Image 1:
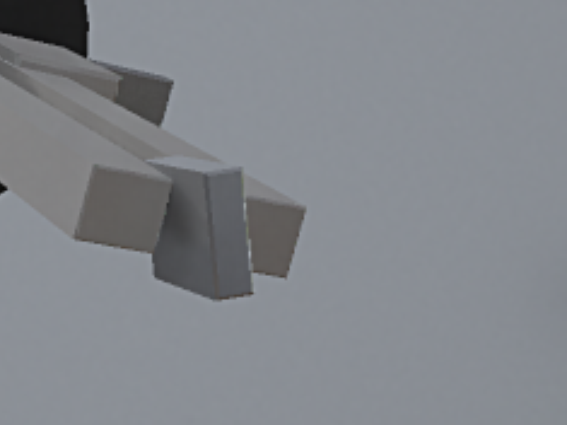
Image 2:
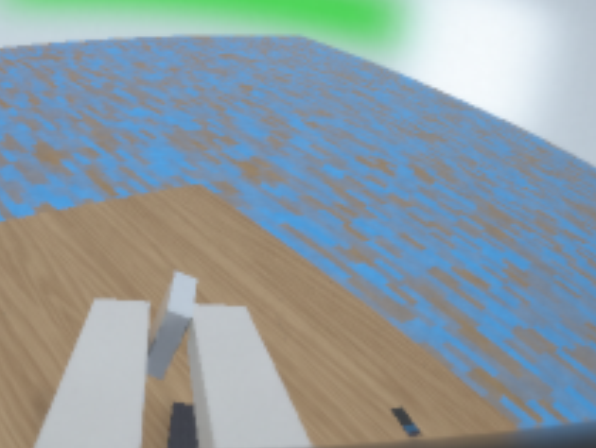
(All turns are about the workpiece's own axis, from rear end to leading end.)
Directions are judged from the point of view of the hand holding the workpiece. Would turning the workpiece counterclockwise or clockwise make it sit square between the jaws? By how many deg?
18° counterclockwise

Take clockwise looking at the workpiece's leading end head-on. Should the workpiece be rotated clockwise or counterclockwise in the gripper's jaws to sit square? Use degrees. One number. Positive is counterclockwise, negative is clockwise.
-18

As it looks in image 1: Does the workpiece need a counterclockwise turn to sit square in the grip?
No
